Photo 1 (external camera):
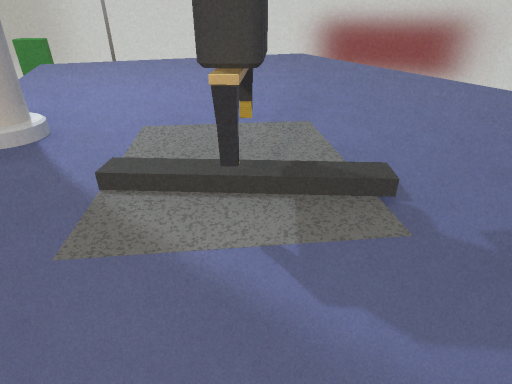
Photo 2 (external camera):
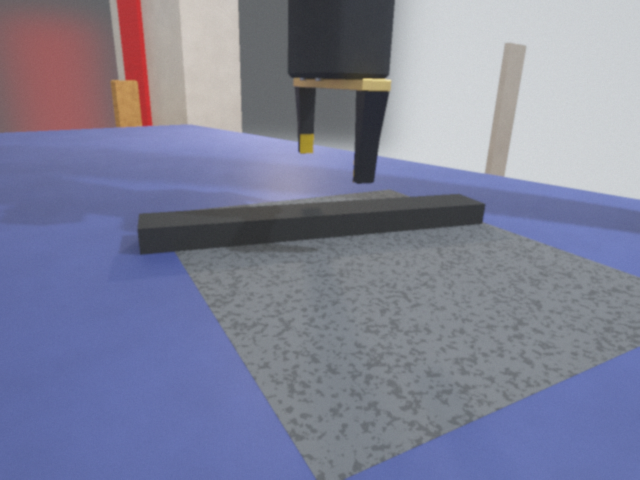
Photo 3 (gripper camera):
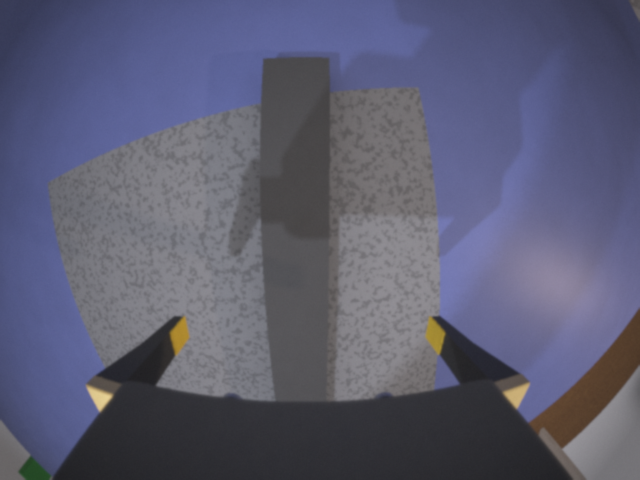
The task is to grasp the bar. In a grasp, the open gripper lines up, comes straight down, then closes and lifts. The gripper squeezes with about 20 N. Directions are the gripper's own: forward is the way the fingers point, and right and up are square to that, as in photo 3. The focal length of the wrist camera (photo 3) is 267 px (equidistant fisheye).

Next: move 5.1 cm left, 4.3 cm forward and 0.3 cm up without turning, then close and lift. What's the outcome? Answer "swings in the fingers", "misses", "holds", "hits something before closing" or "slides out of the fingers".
hits something before closing
